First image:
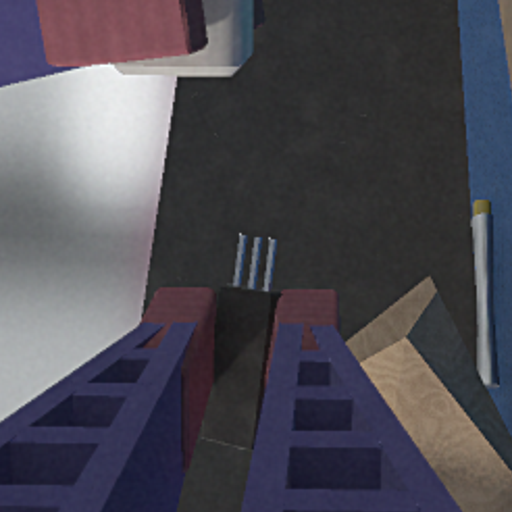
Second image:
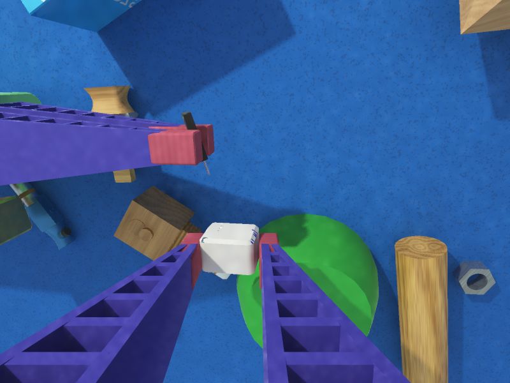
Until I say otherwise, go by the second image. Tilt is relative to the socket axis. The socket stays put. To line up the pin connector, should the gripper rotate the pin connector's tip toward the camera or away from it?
Rotate the tip 1.6° toward the camera.
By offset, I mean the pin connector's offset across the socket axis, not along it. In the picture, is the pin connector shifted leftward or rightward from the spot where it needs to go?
It's shifted leftward.
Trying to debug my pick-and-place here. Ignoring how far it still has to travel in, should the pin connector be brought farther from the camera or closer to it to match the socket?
Closer
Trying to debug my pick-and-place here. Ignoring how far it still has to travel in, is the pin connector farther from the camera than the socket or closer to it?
Farther
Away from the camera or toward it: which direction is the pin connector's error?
Away from the camera.
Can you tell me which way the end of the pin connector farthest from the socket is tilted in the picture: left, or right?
Left
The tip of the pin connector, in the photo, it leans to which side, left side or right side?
right
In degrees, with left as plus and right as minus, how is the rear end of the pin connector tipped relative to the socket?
+15.6°
